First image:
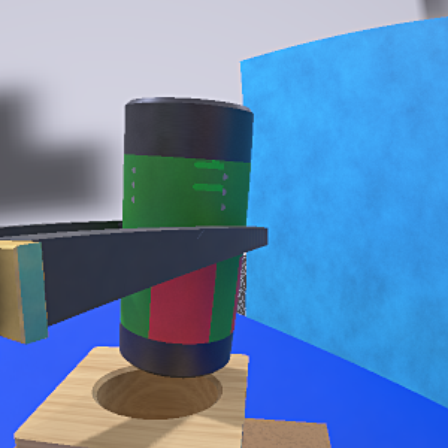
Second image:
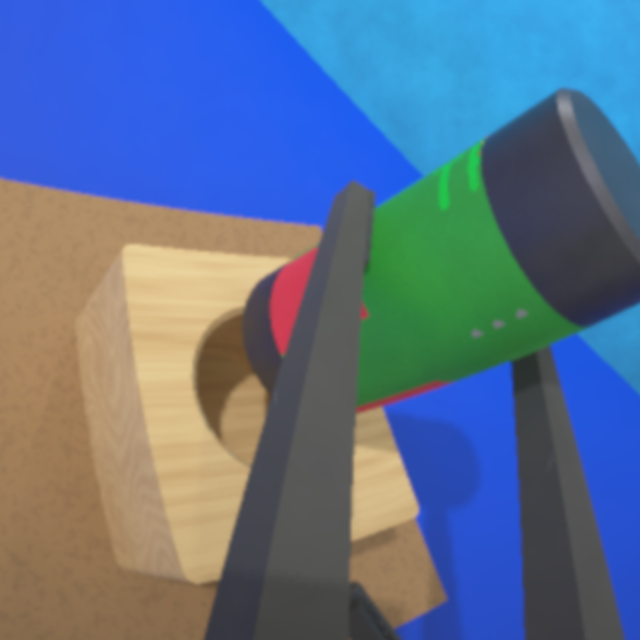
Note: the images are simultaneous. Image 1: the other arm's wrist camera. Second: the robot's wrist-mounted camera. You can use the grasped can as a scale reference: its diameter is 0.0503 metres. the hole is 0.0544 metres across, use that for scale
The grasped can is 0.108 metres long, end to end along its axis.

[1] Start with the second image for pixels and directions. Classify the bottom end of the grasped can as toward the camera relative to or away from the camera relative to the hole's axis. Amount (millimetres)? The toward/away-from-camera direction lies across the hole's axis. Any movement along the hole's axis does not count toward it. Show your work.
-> The second image: leading end at (307, 345), hole at (278, 388)
The first image: leading end at (174, 353), hole at (157, 387)
Let g be the gap along the axis, d the offset away from the second image's camera, and s the offset downward in the second image
s ≈ -7.6 mm
In the second image it looks 14.5 mm out along the axis: 0.56 g + 0.83 d + 0.03 s = 14.5
In the first image it looks 15.2 mm out along the axis: 0.9 g + 0.06 d - 0.42 s = 15.2
Solving: g = 12.7 mm, d = 9.2 mm
Answer: away, 9.2 mm
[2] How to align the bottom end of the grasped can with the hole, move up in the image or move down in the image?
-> down
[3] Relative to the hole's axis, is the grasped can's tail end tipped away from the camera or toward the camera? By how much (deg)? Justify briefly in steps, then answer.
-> If it were straight, the grasped can would be seen about 39° from end-on
It's seen about 43° from end-on
Its tail end leans 43 - 39 = 4° away from the camera, so its leading end points toward the camera
Answer: away, 4 degrees
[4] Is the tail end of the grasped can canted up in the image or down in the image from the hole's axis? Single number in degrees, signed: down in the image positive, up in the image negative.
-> 5
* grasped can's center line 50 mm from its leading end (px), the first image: (182, 244)
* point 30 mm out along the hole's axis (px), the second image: (332, 360)
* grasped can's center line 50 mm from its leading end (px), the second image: (429, 288)
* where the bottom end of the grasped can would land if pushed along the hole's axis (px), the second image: (286, 357)
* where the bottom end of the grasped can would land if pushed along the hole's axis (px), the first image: (174, 379)
